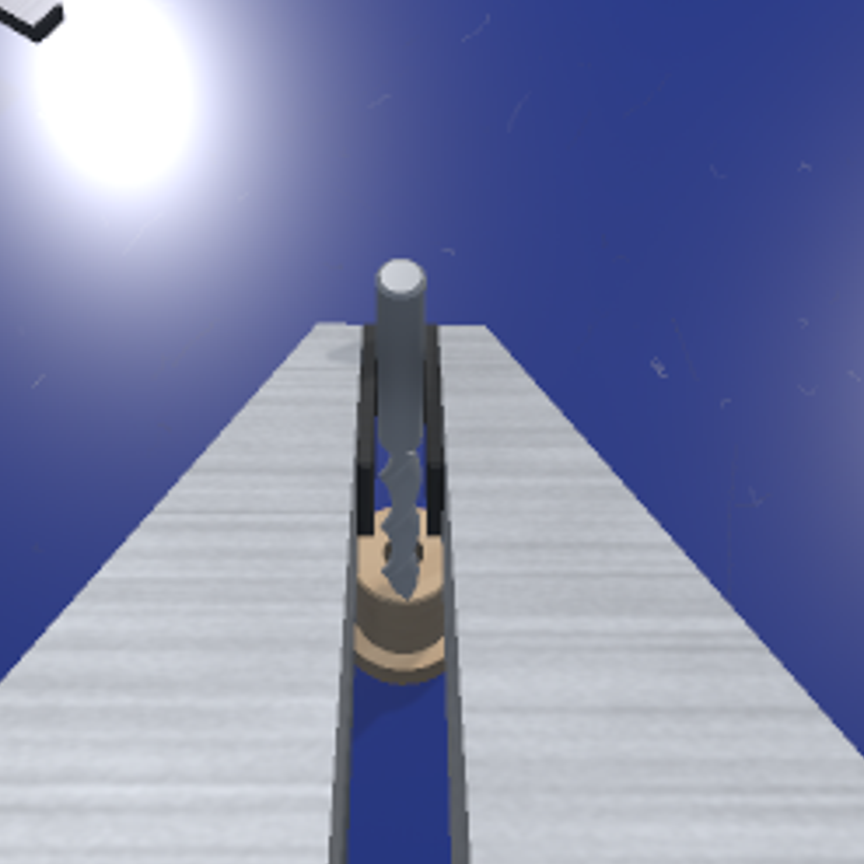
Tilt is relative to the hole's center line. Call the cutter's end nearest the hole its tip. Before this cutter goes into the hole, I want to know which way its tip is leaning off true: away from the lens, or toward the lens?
Toward the lens
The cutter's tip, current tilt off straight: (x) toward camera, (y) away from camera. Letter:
x
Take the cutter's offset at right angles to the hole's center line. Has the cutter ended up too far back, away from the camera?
No
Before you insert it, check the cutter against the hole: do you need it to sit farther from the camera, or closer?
Farther
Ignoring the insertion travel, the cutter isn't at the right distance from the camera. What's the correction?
Move it farther from the camera.
